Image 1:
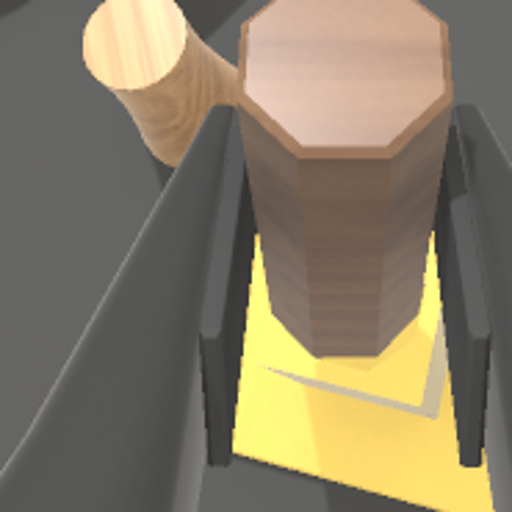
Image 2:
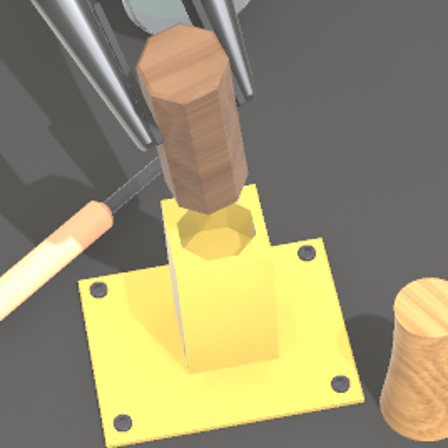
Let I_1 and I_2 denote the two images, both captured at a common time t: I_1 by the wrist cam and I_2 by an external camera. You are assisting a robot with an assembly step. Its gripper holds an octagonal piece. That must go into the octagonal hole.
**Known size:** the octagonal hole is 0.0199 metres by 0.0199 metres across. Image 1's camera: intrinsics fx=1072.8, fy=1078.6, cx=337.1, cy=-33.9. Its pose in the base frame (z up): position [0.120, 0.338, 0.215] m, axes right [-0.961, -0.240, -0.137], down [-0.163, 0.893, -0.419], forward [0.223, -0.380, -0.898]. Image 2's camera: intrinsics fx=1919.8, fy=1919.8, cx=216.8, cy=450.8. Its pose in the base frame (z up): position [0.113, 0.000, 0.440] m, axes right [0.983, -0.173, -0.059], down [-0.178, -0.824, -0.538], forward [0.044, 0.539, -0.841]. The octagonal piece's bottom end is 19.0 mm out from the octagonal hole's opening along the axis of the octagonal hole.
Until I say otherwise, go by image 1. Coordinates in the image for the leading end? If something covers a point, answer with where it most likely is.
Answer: (344, 285)
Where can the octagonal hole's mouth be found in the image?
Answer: (356, 296)
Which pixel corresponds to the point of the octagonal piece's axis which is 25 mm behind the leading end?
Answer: (344, 208)
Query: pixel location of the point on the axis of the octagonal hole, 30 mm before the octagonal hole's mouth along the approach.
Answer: (327, 262)
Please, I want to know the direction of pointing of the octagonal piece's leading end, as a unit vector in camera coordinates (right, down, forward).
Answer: [0.01, 0.60, 0.80]
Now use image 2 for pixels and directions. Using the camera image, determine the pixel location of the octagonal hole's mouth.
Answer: (216, 228)
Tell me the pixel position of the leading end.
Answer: (207, 179)
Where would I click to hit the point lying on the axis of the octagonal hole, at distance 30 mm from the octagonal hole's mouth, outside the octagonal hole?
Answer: (209, 152)
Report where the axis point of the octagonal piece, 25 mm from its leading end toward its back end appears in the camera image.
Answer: (196, 131)
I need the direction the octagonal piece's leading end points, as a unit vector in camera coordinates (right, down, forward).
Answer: [0.09, 0.32, 0.94]
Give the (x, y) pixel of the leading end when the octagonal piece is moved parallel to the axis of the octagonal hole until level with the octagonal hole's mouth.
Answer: (211, 226)
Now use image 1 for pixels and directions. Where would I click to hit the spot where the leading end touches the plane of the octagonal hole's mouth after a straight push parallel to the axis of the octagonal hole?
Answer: (361, 305)
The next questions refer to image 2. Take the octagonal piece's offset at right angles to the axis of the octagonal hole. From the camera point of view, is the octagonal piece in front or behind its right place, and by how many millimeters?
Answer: Behind, 0.9 mm
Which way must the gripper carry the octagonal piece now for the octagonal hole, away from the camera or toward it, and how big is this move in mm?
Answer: Toward the camera, 0.9 mm.
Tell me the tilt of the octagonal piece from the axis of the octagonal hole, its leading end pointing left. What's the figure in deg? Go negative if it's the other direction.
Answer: -3
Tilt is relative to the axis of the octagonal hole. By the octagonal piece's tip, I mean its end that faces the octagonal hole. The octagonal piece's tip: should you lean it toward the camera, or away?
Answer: toward
